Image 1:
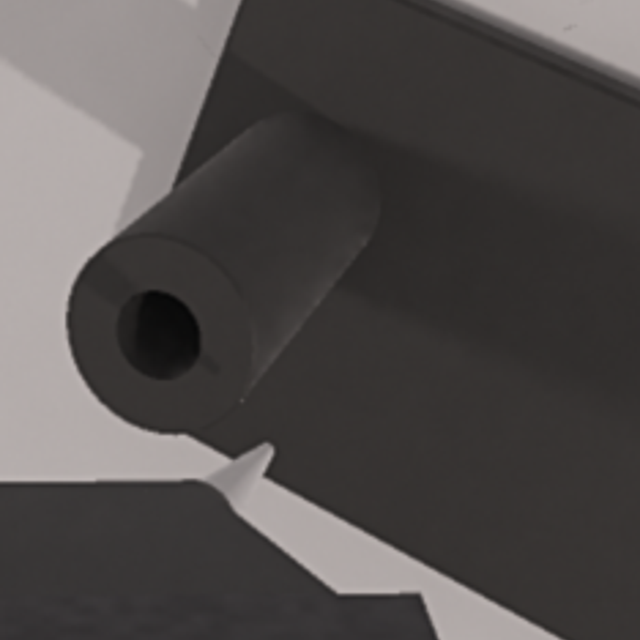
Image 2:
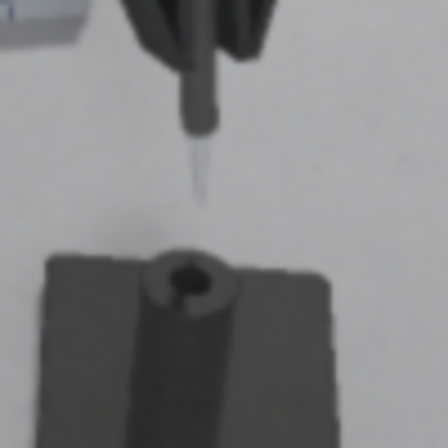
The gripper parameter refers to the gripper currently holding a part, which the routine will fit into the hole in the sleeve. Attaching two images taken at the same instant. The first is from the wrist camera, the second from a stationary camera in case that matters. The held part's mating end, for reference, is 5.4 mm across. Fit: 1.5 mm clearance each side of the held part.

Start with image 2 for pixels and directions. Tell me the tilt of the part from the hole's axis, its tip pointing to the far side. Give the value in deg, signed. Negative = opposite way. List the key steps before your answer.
Tip at [200, 206]
30 mm back along its center line: [198, 89]
If it were straight, that would be at [215, 86]
The difference has a component of 4.1 px to the near side
At about 3.34 px/mm, that's 4.1 / 3.34 = 1.2 mm
Its back end leans asin(1.2 / 30) = 2° that way, so its tip points to the far side
=> 2

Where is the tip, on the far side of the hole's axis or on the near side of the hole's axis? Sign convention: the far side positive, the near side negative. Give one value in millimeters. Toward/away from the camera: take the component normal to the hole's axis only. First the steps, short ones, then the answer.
Image 2: tip at [200, 206], hole at [190, 280]
Image 1: tip at [267, 449], hole at [158, 335]
Let g be the gap along the axis, d the offset away from image 2's camera, and s the offset to the right in image 2
s ≈ 0.3 mm
In image 2 it looks 14.5 mm out along the axis: 0.74 g + 0.68 d = 14.5
In image 1 it looks 13.5 mm across the axis (right is positive): 0.96 d + 0.3 s = 13.5
Solving: g = 6.8 mm, d = 14.0 mm
=> 14.0
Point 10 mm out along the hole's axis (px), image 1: [121, 372]
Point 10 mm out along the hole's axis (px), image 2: [195, 242]
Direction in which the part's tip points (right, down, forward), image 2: [0.09, 0.79, 0.60]
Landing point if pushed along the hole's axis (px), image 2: [197, 232]
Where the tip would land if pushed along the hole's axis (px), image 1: [288, 420]

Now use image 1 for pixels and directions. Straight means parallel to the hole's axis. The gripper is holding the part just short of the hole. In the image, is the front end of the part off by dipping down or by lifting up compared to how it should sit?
down

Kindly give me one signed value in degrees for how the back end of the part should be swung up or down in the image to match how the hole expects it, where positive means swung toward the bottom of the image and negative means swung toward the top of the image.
+6°

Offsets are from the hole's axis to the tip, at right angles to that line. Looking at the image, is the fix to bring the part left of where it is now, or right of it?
The fix is to bring it left.

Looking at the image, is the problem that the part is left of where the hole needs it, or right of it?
It's right of it.
